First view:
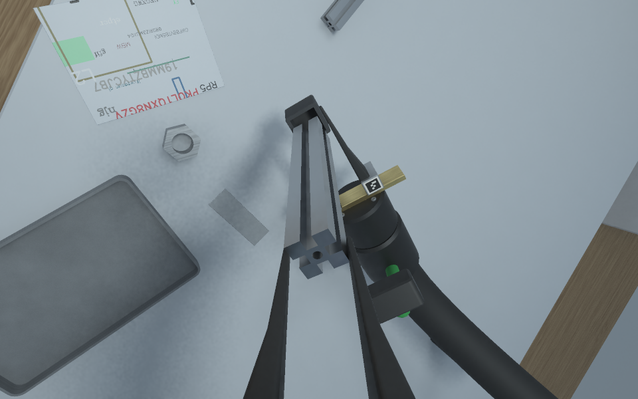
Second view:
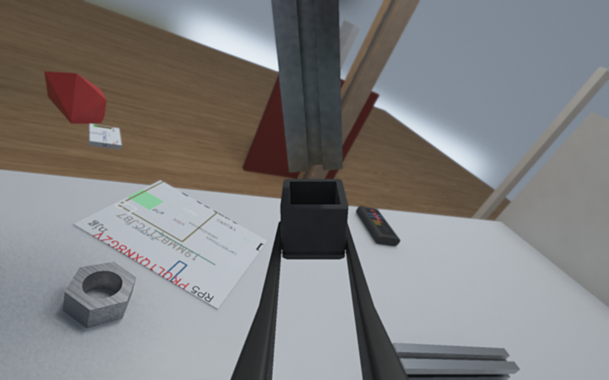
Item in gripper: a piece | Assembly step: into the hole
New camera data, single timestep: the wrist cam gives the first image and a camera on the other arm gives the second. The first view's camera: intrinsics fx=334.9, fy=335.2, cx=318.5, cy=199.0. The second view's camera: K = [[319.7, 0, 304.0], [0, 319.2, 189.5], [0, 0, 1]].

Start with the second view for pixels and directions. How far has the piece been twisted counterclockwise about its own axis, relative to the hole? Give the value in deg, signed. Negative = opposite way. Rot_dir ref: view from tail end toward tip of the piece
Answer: -1

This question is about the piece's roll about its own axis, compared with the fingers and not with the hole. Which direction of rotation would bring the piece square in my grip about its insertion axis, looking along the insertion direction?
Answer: Clockwise

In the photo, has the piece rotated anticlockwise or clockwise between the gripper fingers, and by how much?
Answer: It has rotated 28° anticlockwise between the fingers.

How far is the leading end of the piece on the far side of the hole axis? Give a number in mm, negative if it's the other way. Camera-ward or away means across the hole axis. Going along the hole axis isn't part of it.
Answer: -1.7

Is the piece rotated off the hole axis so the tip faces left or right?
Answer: Right
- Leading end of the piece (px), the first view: (311, 133)
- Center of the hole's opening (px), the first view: (308, 125)
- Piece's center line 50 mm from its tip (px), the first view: (313, 163)
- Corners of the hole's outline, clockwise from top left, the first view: (289, 120), (313, 107), (326, 130), (303, 143)
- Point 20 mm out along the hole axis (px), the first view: (310, 134)
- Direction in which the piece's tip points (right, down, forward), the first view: [-0.04, -0.53, 0.84]
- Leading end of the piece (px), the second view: (315, 160)
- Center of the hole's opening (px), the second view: (313, 192)
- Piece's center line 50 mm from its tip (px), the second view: (306, 20)
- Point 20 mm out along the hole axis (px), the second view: (314, 147)
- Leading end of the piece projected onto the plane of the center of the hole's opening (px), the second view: (314, 194)
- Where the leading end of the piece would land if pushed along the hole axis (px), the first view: (309, 127)
